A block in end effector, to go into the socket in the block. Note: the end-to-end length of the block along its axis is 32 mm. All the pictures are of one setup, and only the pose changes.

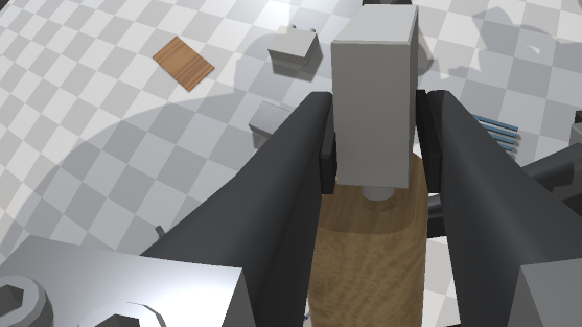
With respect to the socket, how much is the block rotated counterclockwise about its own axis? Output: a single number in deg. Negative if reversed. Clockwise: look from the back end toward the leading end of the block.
0
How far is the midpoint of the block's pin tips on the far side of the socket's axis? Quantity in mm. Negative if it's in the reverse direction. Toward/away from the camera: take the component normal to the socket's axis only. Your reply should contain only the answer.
0.4
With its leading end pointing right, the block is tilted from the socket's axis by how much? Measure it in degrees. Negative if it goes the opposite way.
0
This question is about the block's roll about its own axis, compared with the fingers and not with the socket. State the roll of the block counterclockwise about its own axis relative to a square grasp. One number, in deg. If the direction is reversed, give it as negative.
-7
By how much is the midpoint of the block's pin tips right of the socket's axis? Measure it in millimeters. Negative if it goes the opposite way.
-0.2

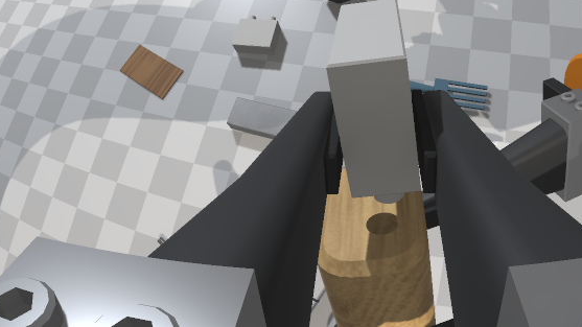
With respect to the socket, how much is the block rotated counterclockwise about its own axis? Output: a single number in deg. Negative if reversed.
0
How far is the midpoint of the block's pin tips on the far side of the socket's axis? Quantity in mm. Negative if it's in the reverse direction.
-3.9
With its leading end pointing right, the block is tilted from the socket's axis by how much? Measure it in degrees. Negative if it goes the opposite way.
0
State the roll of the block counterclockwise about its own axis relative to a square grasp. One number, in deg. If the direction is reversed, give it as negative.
0
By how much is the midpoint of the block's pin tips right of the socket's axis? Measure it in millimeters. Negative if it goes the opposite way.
2.3

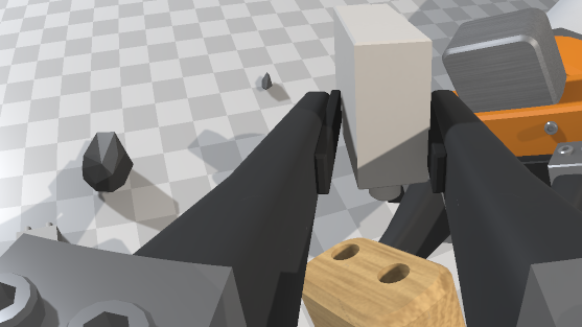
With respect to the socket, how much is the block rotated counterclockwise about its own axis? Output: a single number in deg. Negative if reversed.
-31
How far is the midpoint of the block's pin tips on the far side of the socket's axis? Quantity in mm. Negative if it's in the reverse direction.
-1.9
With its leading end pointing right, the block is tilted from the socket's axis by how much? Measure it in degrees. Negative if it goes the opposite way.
-13
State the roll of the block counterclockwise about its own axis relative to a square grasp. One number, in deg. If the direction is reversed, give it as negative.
11
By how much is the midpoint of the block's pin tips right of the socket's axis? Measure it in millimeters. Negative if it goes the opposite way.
7.7

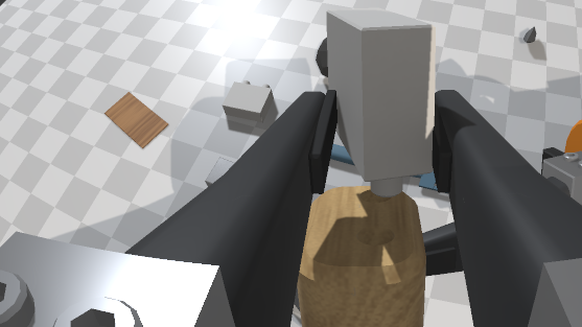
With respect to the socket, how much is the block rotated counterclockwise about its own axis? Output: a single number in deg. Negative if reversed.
16
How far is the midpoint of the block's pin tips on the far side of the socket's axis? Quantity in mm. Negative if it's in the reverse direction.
2.6
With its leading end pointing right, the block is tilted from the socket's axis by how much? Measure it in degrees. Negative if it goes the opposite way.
0
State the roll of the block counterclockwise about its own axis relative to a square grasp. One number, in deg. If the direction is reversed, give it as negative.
16
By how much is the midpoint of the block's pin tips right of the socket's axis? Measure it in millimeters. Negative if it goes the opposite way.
-0.1

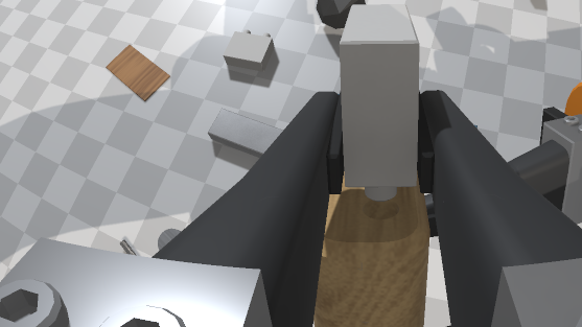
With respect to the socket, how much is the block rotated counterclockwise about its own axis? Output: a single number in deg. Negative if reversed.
0
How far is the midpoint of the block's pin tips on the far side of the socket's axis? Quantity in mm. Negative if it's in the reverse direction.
0.0
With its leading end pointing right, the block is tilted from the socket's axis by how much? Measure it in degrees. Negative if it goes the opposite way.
0
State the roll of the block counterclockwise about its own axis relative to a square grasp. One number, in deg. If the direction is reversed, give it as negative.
0
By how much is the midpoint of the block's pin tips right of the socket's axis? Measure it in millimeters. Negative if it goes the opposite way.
0.0

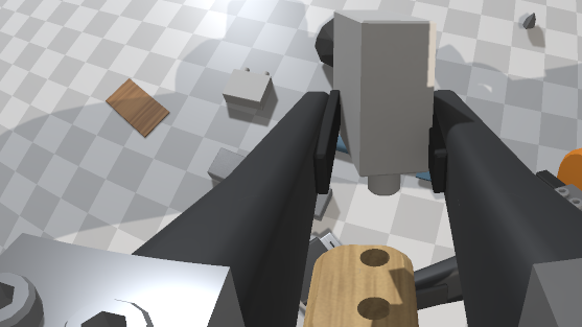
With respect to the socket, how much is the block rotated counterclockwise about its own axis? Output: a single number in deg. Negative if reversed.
13
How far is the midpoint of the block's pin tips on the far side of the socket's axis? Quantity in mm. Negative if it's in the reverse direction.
2.7
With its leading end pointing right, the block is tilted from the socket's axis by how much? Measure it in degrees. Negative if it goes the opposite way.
-2
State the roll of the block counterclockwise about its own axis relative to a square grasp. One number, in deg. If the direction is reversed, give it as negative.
13

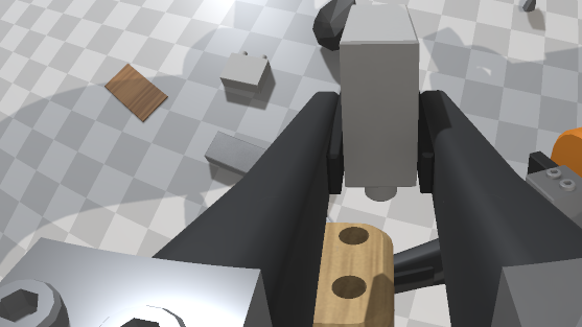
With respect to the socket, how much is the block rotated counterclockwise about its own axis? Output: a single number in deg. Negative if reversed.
1
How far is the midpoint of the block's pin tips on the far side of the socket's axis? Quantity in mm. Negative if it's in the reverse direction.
4.3
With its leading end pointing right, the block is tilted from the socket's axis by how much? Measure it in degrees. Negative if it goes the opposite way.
0
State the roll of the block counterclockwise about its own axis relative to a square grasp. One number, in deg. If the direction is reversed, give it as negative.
0
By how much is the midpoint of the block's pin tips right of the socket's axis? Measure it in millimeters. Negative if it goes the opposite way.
6.6

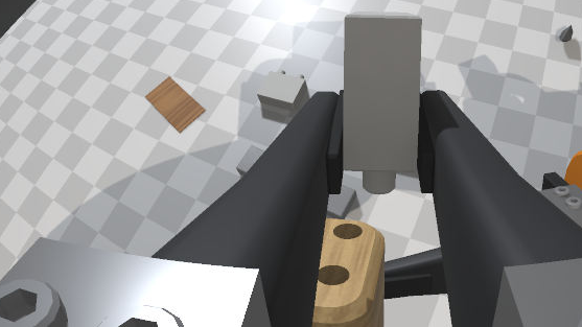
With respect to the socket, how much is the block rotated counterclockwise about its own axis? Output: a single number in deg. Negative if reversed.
7
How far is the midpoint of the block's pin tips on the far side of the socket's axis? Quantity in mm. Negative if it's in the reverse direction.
-3.5
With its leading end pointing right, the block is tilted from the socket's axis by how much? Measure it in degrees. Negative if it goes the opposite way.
-1
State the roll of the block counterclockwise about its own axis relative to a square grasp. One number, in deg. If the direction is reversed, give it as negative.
0
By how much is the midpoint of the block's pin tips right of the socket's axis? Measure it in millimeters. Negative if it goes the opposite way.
8.3
